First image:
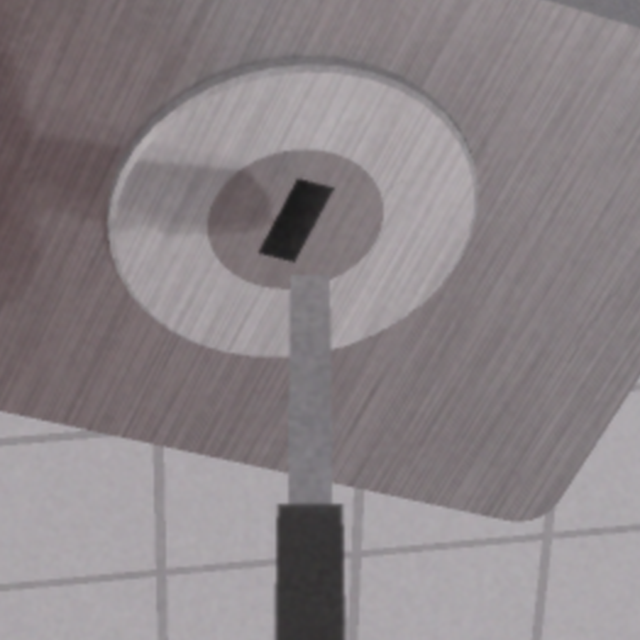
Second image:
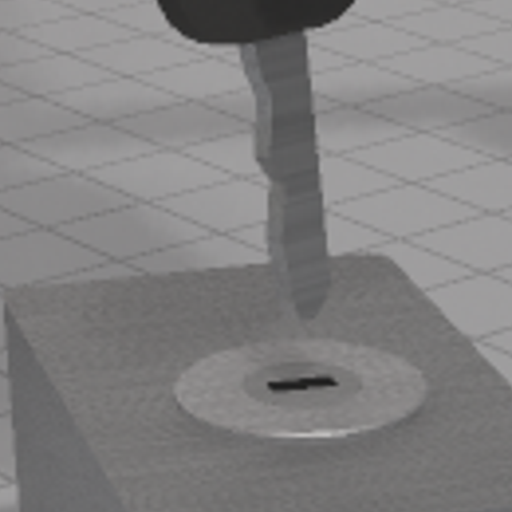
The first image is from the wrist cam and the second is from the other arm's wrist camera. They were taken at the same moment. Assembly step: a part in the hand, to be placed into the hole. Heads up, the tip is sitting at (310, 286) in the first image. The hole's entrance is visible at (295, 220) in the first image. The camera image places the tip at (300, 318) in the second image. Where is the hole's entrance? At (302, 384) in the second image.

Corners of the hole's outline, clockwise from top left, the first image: (297, 177), (334, 187), (294, 262), (257, 252)
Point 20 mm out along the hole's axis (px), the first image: (337, 409)
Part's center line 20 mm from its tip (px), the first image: (310, 492)
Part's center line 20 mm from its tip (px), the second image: (280, 125)
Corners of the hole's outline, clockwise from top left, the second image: (265, 383), (330, 375), (338, 385), (273, 393)
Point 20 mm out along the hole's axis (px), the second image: (299, 201)
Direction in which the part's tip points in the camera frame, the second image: [0.09, 0.88, 0.46]
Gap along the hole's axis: 0.74 cm
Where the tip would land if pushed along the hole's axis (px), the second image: (301, 384)
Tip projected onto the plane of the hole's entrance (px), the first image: (295, 220)

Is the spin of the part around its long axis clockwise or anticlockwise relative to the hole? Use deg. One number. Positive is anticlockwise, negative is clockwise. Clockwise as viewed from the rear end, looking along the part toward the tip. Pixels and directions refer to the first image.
24

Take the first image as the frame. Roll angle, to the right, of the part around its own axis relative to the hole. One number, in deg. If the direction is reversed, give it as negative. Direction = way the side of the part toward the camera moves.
-24

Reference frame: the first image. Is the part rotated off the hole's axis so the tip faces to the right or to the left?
Right

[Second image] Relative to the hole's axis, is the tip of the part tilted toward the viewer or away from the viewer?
Toward
